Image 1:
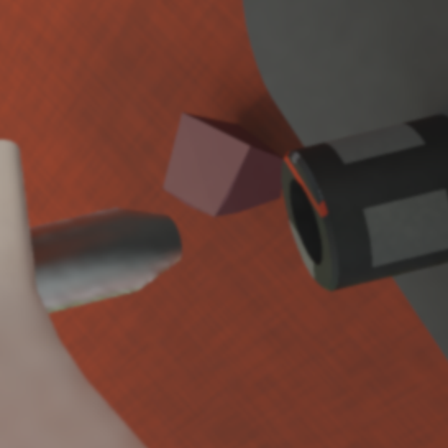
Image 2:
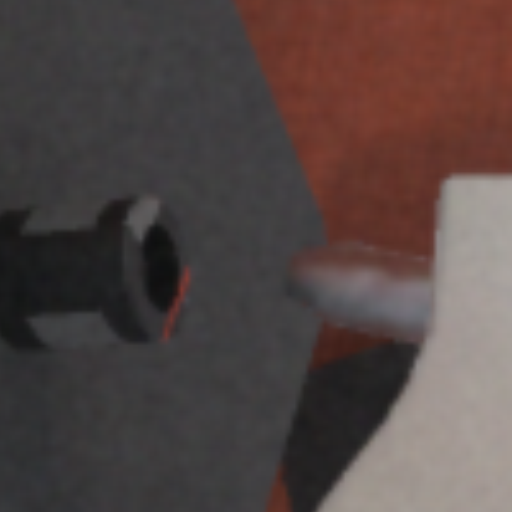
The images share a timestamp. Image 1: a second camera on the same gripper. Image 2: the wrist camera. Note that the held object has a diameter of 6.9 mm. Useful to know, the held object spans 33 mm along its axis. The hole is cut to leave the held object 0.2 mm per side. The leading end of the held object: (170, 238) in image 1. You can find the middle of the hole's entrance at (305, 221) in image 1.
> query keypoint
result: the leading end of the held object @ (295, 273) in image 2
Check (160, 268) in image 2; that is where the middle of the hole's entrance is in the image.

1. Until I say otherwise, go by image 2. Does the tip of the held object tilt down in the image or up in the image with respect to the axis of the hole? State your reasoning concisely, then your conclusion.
Tip at (295, 273)
10 mm back along its center line: (408, 298)
If it were straight, that would be at (411, 263)
The difference has a component of 34.2 px down in the image
At about 12.47 px/mm, that's 34.2 / 12.47 = 2.7 mm
Its tail end leans asin(2.7 / 10) = 16° that way, so its tip points up in the image
Answer: Up
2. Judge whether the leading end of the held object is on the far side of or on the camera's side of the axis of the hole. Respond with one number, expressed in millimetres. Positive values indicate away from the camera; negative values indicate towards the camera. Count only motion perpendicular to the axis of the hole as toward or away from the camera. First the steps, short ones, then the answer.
Image 2: tip at (295, 273), hole at (160, 268)
Image 1: tip at (170, 238), hole at (305, 221)
Let g be the gap along the axis, d the offset away from image 2's camera, and s the offset downward in image 2
s ≈ 1.5 mm
In image 2 it looks 10.8 mm out along the axis: 0.9 g + 0.44 d = 10.8
In image 1 it looks -1.3 mm across the axis (down is positive): -0.99 d - 0.14 s = -1.3
Solving: g = 11.5 mm, d = 1.1 mm
Answer: 1.1
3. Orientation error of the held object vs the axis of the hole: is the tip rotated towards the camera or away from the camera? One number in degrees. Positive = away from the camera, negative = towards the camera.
2
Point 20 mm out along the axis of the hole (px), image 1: (72, 278)
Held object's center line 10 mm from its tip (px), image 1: (59, 265)
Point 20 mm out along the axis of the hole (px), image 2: (388, 247)
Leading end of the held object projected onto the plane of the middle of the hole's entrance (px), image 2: (168, 285)
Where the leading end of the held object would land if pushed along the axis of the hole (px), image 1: (304, 205)
